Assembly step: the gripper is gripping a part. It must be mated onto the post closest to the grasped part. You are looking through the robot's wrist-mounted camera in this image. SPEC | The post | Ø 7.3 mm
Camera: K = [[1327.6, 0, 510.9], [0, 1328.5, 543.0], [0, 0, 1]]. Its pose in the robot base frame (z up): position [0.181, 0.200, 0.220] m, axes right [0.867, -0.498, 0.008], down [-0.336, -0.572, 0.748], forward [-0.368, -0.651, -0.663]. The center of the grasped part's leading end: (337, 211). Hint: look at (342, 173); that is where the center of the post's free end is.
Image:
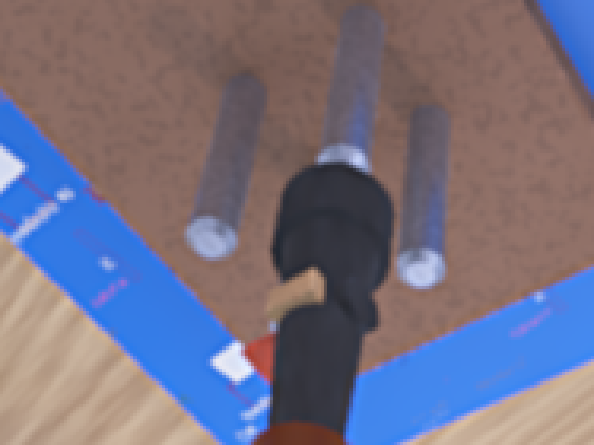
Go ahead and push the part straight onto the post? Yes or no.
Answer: Yes. It's lined up and straight, so slide it straight on.

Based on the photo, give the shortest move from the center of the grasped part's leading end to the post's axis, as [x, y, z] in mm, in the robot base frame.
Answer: [0.0, 0.0, 0.0]

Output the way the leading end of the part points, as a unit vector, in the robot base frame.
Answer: [0.00, 0.00, -1.00]

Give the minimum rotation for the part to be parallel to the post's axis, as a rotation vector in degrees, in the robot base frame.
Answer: [0, 0, 0]
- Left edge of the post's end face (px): (326, 171)
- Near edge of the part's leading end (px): (344, 161)
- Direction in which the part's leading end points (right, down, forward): [-0.01, -0.75, 0.66]
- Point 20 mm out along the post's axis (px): (330, 260)
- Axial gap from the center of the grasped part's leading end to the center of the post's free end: 9.0 mm
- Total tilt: 0 deg
